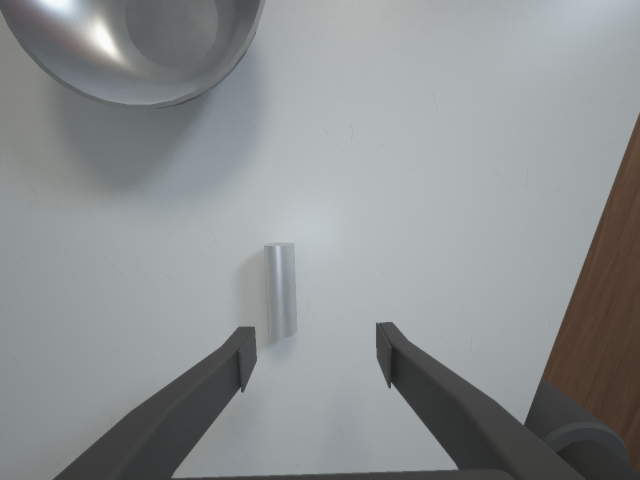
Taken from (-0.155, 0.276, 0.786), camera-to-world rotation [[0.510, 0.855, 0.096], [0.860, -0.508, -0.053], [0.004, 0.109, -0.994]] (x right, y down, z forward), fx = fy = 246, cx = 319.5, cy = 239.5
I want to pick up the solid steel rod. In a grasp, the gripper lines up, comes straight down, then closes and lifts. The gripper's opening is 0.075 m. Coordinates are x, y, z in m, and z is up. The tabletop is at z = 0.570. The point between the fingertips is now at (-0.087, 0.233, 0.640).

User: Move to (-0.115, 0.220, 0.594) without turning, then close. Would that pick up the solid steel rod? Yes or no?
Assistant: No

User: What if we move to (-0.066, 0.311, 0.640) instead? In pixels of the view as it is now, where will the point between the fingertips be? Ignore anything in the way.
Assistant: (441, 309)

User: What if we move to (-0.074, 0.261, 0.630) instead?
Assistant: (361, 330)

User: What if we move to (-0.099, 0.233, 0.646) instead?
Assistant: (306, 331)

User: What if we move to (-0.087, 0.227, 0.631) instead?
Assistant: (307, 339)

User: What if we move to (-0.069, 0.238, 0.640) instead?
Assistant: (336, 362)

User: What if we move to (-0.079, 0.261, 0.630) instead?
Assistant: (358, 324)
